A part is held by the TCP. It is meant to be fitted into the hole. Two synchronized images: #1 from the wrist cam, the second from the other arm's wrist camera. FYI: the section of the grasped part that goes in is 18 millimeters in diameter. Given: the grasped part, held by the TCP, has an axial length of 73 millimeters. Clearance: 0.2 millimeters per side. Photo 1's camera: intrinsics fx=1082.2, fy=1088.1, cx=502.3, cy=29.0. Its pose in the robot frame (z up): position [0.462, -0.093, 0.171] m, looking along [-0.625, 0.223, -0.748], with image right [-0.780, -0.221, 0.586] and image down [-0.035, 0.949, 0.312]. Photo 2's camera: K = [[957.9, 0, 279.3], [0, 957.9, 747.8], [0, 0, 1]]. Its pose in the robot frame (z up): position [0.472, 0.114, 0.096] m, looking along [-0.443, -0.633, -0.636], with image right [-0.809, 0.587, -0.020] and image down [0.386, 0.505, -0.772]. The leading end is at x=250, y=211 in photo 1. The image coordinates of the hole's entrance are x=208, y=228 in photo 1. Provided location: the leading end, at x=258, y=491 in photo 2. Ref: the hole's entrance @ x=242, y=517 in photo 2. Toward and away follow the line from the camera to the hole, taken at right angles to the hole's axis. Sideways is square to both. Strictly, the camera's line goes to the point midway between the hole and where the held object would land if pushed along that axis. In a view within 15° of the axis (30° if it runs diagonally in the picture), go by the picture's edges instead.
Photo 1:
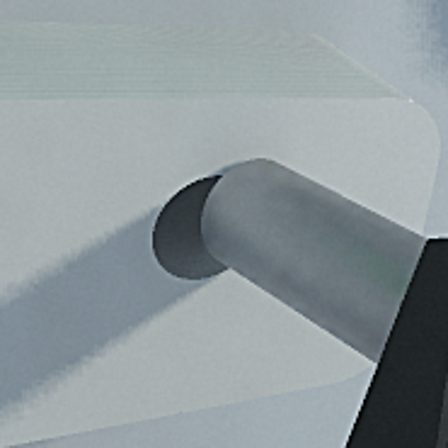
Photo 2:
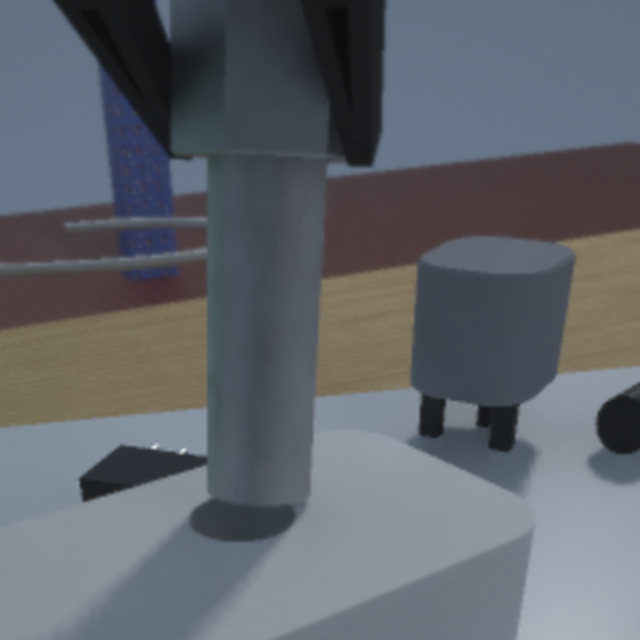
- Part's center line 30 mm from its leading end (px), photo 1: x=366, y=279
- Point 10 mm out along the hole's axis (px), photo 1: x=233, y=257
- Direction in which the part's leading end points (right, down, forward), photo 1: [-0.72, -0.21, 0.67]
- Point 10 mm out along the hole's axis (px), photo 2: x=239, y=460
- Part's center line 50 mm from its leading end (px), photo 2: x=267, y=155
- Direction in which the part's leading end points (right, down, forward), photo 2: [-0.04, 0.87, 0.49]
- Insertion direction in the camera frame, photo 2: [0.02, 0.77, 0.64]
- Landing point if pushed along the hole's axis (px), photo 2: x=259, y=501
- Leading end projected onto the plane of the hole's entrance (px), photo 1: x=245, y=207

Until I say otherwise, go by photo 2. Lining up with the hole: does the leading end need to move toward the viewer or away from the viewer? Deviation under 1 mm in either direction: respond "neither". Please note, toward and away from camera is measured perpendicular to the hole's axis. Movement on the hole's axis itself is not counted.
Toward

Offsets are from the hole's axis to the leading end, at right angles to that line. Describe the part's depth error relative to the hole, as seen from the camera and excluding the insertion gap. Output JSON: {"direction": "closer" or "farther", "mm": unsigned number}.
{"direction": "farther", "mm": 5.9}
